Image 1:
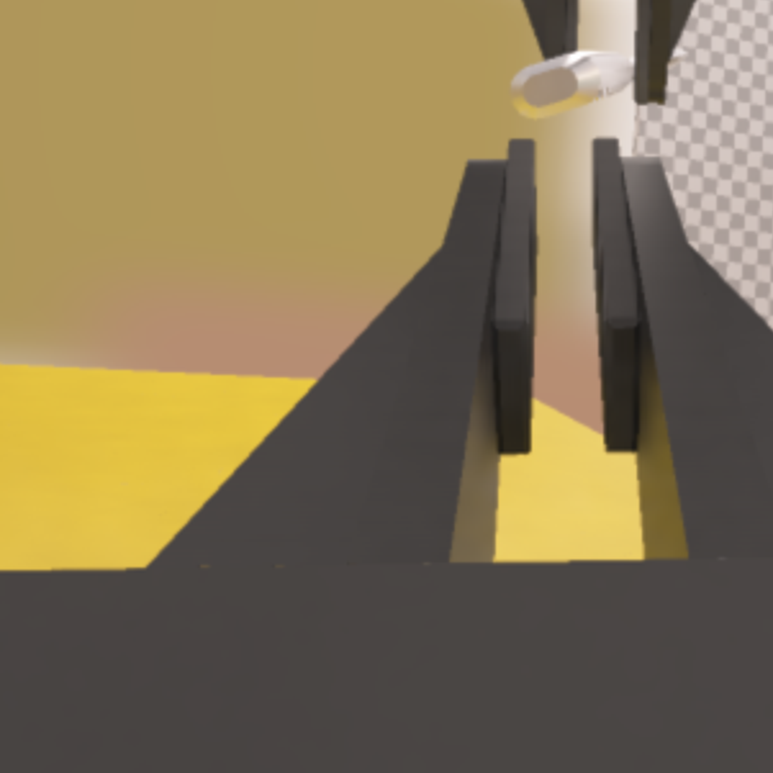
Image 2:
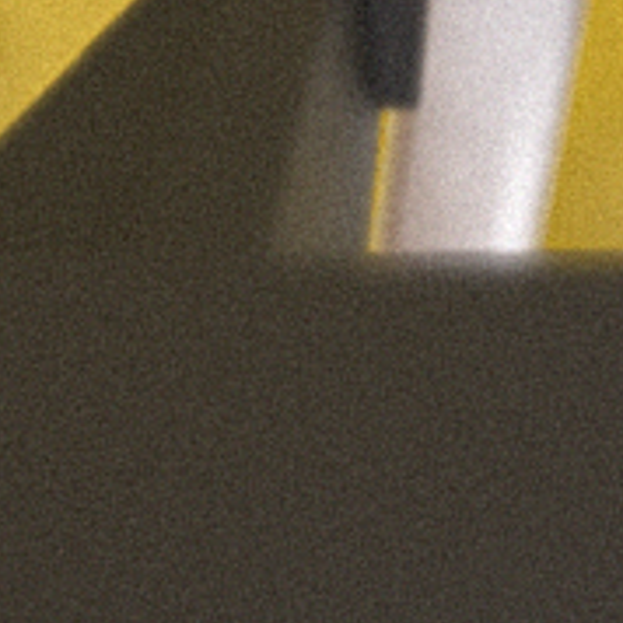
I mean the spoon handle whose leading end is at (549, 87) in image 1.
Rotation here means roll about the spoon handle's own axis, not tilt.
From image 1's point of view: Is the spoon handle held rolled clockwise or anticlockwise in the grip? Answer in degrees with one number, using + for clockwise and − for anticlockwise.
-19
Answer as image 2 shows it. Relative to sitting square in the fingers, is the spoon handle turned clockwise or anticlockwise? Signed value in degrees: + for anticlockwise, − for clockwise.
-19
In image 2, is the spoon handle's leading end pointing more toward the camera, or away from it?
away
